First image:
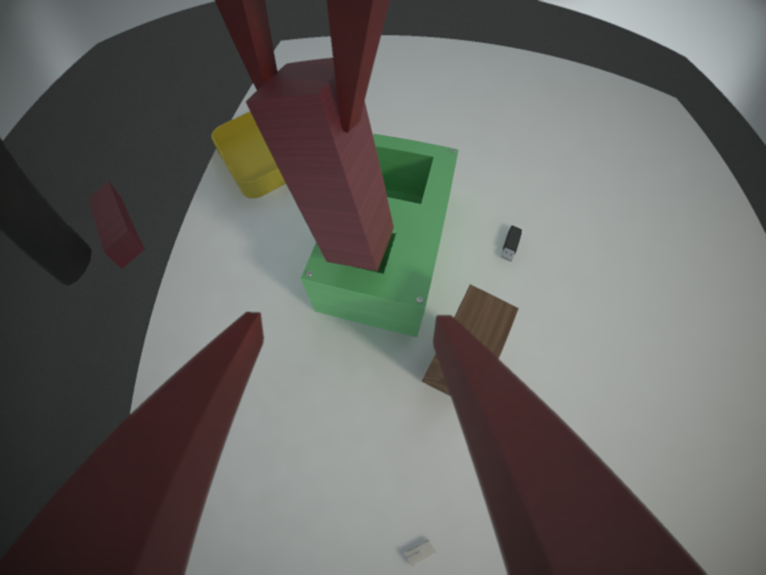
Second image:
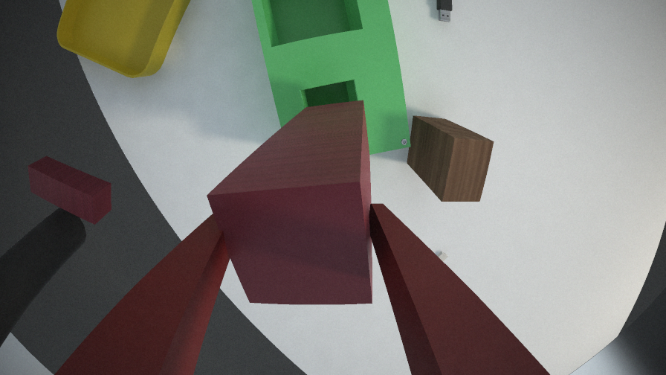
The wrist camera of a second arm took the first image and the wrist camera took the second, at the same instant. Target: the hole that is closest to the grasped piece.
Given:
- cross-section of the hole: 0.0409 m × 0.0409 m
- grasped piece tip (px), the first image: (360, 244)
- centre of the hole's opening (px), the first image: (365, 247)
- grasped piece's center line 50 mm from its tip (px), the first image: (343, 197)
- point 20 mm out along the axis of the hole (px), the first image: (364, 232)
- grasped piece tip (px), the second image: (338, 131)
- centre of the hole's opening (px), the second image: (332, 110)
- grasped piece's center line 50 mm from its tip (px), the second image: (330, 153)
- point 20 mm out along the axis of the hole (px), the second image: (334, 114)
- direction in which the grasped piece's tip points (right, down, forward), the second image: [0.11, -0.43, 0.90]
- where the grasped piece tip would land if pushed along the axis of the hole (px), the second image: (336, 125)
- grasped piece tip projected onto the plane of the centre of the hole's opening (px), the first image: (361, 259)

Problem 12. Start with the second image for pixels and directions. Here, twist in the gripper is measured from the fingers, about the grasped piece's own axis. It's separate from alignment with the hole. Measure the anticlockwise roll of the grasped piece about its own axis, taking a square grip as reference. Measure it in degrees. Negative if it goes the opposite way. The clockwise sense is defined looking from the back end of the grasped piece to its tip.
11.2

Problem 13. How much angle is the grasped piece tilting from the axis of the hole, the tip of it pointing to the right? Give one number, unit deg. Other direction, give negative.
10.0

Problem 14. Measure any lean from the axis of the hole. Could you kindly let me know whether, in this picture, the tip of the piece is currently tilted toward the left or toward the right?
The tip is tilted toward the right.

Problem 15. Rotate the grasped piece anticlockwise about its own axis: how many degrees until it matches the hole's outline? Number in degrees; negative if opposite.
2.9

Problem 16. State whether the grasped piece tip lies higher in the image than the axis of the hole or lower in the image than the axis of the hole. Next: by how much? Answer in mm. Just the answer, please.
lower, 12.0 mm

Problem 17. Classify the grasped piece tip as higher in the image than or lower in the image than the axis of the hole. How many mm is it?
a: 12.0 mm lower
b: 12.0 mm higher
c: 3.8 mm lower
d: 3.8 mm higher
a

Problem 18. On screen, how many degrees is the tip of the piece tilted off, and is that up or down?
1.7°, up

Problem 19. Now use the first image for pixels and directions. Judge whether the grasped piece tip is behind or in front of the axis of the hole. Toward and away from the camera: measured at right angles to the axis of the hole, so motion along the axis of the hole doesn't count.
in front
